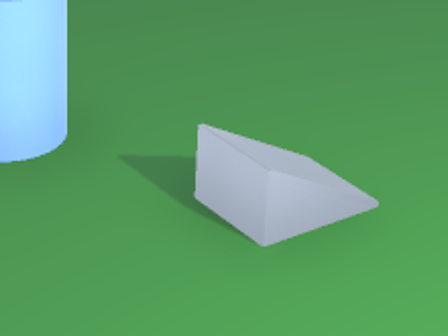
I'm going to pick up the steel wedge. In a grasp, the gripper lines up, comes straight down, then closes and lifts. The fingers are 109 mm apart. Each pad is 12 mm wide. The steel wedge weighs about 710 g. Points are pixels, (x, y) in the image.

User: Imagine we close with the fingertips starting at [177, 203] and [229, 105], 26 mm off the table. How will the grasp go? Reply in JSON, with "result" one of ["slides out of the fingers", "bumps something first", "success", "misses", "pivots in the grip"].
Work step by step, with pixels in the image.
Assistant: Way in: clear.
The fingers overlap it by 15 mm from their tips.
They meet a corner or a slope.
That's too steep for friction to hold.
Answer: {"result": "slides out of the fingers"}
